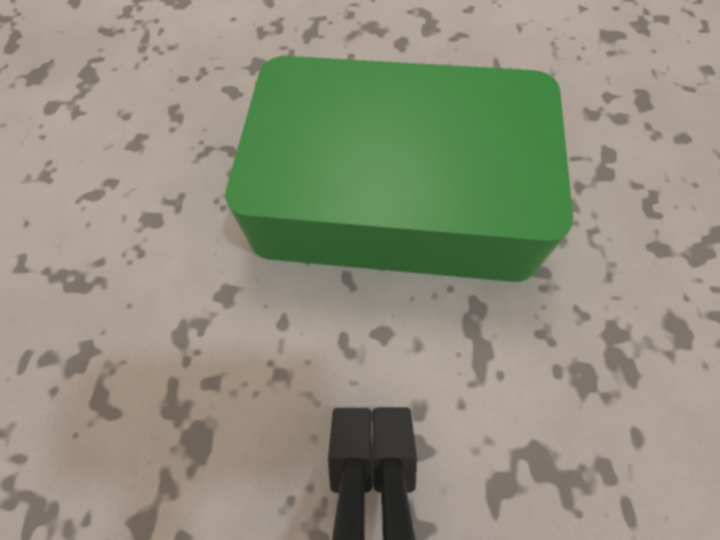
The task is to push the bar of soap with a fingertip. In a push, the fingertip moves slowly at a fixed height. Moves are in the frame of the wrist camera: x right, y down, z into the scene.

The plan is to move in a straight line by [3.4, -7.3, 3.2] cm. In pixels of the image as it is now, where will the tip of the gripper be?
[475, 163]

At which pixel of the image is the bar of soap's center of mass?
[398, 166]

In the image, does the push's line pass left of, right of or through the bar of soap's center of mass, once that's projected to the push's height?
Right of it

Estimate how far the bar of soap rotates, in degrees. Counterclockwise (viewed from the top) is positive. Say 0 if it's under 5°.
37

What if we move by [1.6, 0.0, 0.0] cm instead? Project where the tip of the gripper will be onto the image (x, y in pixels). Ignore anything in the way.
[436, 424]

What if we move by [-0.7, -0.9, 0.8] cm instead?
[345, 381]
